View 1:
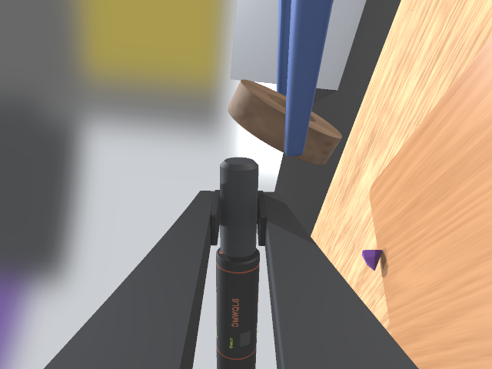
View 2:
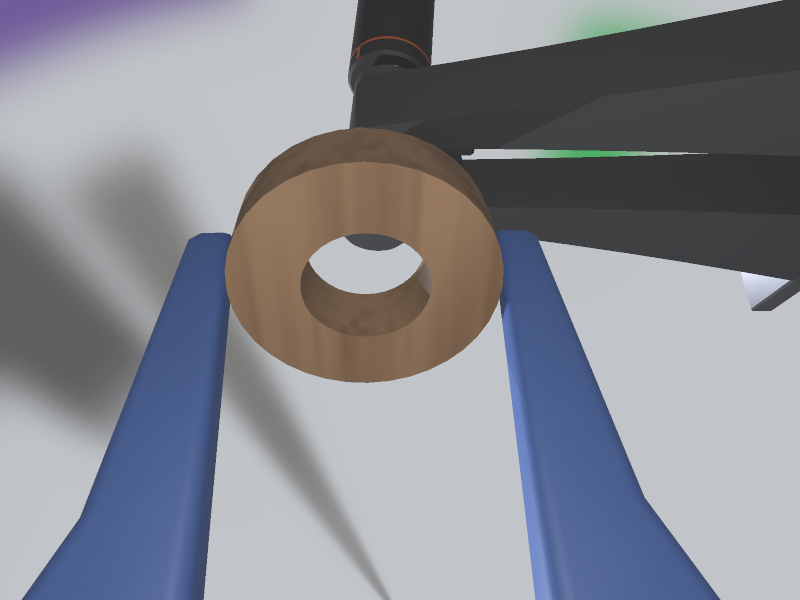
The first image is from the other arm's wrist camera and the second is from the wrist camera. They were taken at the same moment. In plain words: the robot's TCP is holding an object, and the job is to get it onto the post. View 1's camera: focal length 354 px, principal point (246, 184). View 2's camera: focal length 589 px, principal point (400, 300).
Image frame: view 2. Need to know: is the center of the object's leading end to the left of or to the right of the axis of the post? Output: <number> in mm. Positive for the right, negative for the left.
-1.2
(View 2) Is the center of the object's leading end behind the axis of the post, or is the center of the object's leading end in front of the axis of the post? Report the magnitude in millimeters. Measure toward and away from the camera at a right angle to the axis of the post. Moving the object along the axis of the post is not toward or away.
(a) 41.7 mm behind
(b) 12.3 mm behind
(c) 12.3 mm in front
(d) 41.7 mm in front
c
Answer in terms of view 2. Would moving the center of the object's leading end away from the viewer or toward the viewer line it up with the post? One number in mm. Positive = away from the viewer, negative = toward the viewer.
+12.3
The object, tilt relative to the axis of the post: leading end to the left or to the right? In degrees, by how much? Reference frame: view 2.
4° left
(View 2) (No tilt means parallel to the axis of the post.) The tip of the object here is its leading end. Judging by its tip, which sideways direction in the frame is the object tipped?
Left
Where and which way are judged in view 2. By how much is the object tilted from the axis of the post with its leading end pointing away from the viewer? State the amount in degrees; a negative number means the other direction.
+26
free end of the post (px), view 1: (239, 160)
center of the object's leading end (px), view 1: (277, 133)
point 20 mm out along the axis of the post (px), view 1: (240, 100)
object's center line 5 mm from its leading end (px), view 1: (284, 120)
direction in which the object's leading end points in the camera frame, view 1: [-0.46, 0.81, 0.37]
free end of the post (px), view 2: (374, 236)
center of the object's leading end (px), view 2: (365, 247)
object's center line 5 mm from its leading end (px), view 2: (366, 267)
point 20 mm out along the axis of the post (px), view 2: (363, 344)
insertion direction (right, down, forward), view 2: [0.06, -0.91, 0.42]
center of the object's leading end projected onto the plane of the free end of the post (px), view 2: (371, 194)
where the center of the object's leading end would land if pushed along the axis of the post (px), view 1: (275, 161)
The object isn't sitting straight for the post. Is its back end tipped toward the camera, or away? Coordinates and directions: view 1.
Toward
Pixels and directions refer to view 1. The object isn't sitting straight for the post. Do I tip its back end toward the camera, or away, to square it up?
Away
